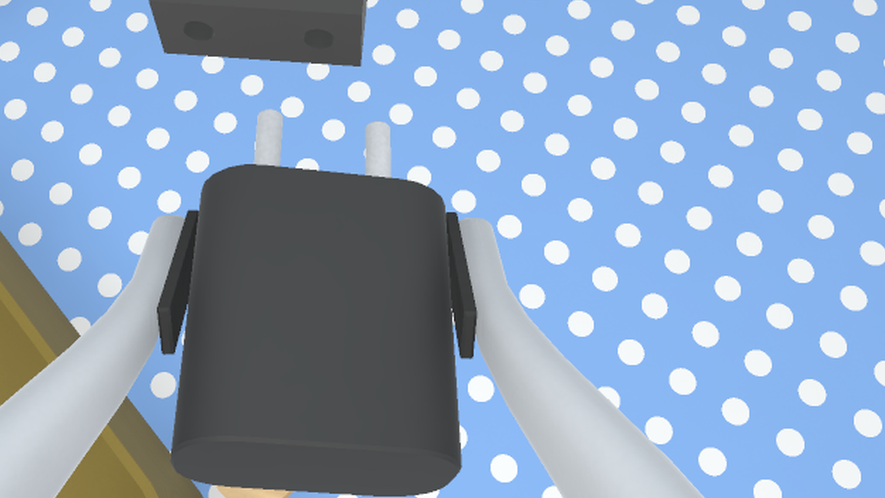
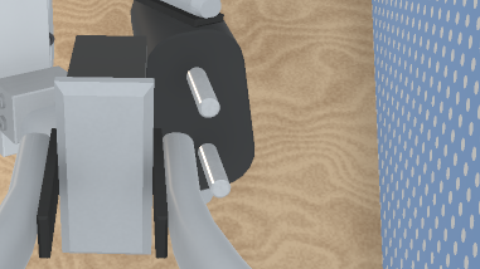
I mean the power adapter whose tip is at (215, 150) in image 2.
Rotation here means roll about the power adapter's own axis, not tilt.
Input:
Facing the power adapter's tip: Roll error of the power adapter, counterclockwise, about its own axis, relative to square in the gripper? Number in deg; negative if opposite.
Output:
9.4

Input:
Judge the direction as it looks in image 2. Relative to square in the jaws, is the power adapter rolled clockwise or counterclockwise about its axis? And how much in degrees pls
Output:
9.4° counterclockwise

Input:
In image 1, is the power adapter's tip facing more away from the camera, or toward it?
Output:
Away
